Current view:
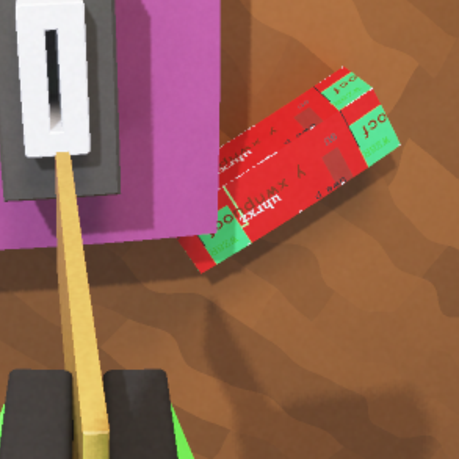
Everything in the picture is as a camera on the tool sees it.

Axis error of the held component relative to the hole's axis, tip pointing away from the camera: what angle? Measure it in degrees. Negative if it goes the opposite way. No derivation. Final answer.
0

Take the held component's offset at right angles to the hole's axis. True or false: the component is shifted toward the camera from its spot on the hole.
False

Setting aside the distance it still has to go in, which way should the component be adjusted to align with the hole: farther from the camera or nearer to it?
Nearer

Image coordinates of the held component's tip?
(63, 213)

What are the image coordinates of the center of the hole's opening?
(53, 82)

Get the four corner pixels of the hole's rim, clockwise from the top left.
(44, 30), (57, 30), (62, 131), (50, 132)

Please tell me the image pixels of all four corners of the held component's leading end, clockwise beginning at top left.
(55, 151), (69, 151), (70, 271), (57, 271)

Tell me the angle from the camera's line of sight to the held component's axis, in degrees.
28

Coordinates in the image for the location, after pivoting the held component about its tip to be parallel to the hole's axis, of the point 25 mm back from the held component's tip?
(71, 297)

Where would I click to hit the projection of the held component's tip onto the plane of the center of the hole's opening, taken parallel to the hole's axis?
(54, 121)

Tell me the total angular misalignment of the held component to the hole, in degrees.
0
